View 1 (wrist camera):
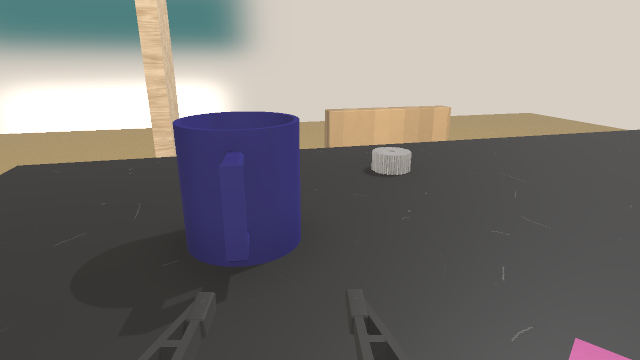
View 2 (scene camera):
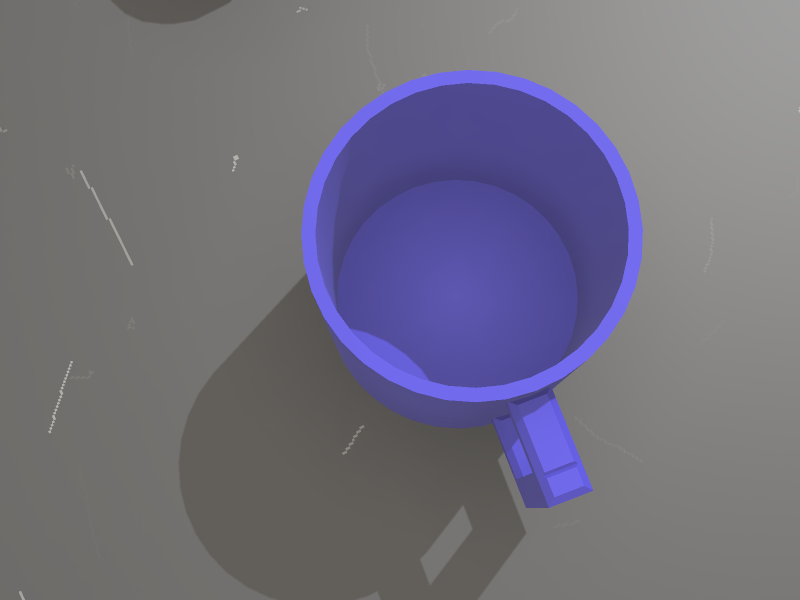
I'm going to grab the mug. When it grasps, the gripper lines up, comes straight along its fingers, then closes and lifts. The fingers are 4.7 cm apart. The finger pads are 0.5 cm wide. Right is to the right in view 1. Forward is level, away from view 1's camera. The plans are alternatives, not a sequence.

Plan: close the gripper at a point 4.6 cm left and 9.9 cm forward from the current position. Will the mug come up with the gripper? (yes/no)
yes

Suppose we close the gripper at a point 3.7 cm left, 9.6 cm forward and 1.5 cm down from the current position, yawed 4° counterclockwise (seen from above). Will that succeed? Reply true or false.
true
